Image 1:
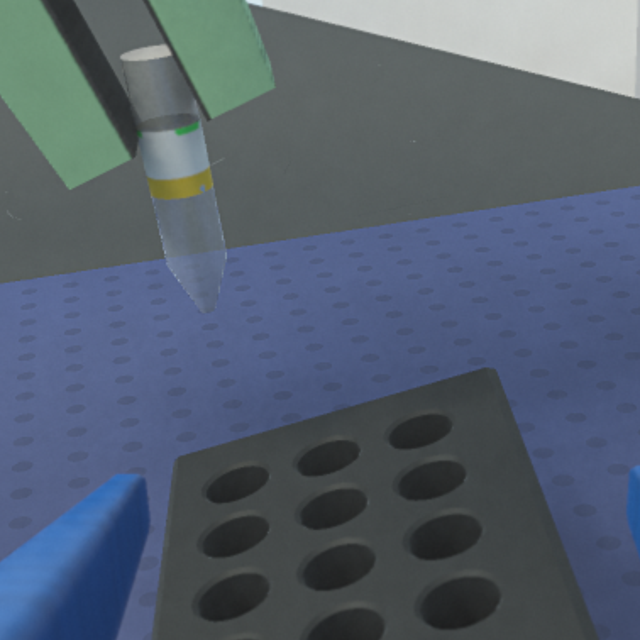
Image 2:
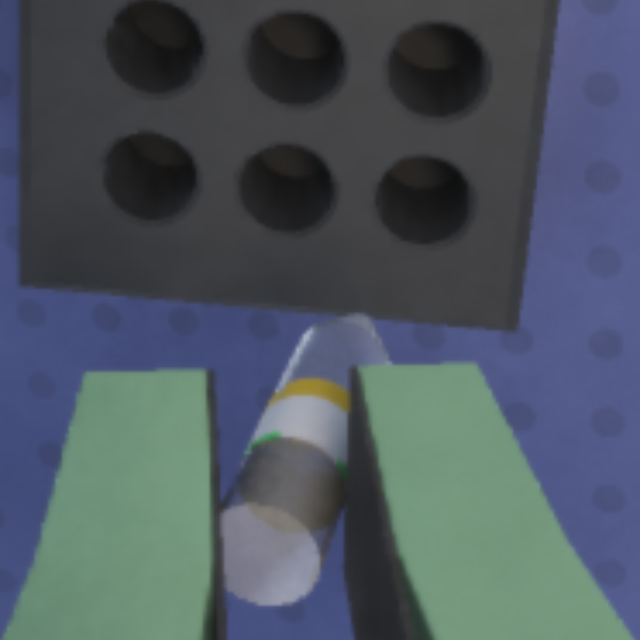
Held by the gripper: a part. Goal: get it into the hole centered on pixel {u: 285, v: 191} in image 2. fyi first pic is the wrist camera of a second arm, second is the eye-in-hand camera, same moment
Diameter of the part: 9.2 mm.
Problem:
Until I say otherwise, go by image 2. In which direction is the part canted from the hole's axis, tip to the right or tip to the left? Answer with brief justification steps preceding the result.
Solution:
Tip at [359, 323]
30 mm back along its center line: [288, 492]
If it were straight, that would be at [345, 500]
The difference has a component of 57.1 px to the left
At about 12.21 px/mm, that's 57.1 / 12.21 = 4.7 mm
Its back end leans asin(4.7 / 30) = 9° that way, so its tip points to the right
Answer: right
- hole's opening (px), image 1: [327, 455]
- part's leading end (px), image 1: [208, 309]
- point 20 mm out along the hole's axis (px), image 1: [290, 352]
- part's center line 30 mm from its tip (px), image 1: [166, 115]
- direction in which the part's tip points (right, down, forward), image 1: [0.10, 0.83, 0.54]
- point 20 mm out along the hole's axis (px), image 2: [270, 266]
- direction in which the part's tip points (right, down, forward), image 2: [0.22, -0.33, 0.92]
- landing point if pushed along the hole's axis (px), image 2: [369, 197]
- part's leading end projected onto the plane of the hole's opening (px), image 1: [271, 471]
